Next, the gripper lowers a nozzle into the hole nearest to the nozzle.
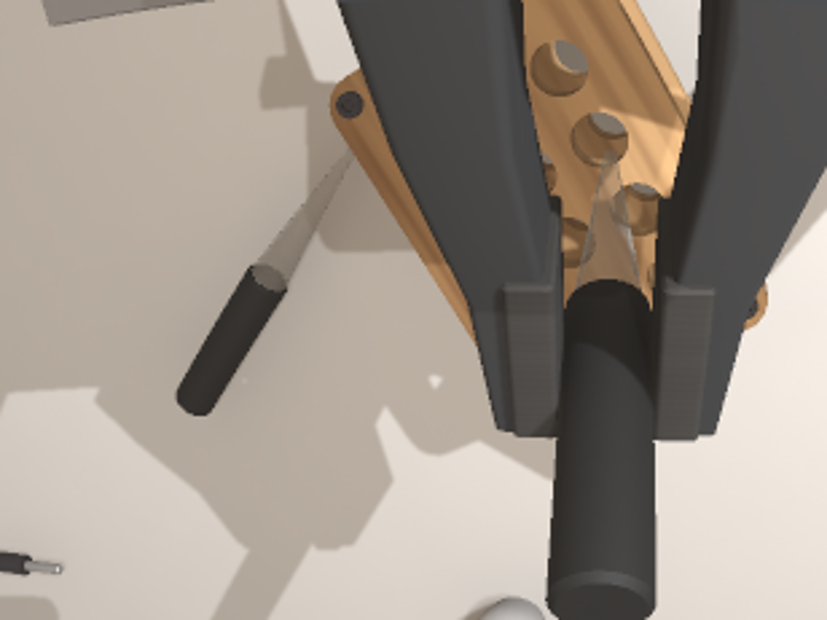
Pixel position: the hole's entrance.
[599, 140]
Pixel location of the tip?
[610, 154]
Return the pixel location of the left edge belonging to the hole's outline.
[570, 138]
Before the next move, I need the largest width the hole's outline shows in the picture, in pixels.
58 px
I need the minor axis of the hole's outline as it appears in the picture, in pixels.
55 px
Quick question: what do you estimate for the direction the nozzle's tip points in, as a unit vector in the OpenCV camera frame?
[0.06, -0.79, 0.61]
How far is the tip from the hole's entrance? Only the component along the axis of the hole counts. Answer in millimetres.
Unclear from nearly end-on: roughly 1 to 21 mm. A side view would help.
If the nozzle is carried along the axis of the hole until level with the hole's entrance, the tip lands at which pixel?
[616, 141]
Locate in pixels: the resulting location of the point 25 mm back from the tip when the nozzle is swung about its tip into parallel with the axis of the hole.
[593, 191]
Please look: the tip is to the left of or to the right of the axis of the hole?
right
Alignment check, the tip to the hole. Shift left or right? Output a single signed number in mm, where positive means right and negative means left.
-3
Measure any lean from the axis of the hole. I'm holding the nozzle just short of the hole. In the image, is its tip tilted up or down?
Up
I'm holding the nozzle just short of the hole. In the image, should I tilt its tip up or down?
Down
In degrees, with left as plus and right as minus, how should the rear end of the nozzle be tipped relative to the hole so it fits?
+6°
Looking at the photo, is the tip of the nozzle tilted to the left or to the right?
To the left.
